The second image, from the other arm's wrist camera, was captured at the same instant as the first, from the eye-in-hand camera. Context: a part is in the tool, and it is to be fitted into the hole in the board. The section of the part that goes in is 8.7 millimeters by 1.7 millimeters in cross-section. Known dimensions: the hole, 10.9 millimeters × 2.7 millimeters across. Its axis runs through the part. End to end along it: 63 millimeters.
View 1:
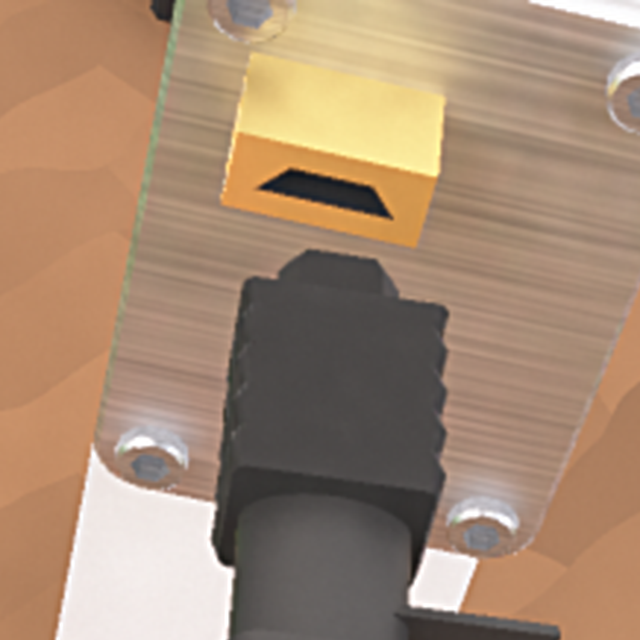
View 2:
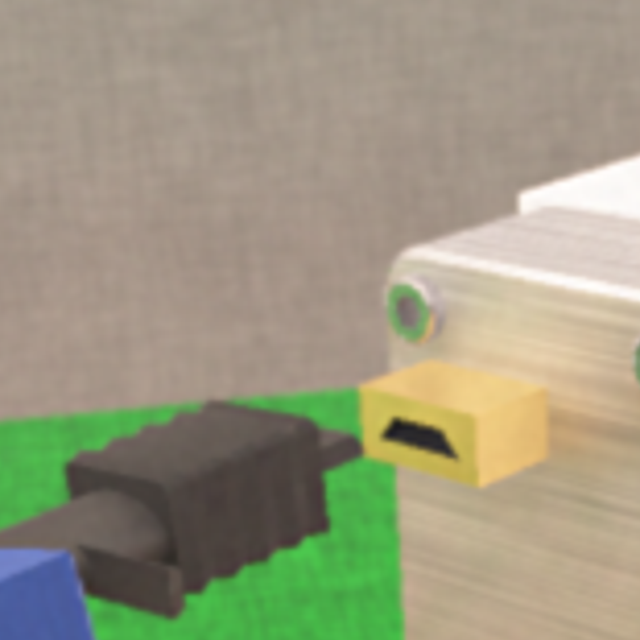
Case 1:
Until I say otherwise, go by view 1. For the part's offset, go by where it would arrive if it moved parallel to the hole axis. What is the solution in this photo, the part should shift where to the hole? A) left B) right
A
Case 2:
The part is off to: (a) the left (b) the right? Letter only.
b
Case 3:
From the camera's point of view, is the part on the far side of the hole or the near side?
The near side
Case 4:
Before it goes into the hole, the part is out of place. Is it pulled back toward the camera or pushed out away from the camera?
Pulled back
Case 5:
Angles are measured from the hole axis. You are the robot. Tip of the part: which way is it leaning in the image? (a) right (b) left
b
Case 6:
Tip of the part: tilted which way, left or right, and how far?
2.4° to the left
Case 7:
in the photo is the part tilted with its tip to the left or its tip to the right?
left
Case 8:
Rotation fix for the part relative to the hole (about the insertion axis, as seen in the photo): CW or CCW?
CW
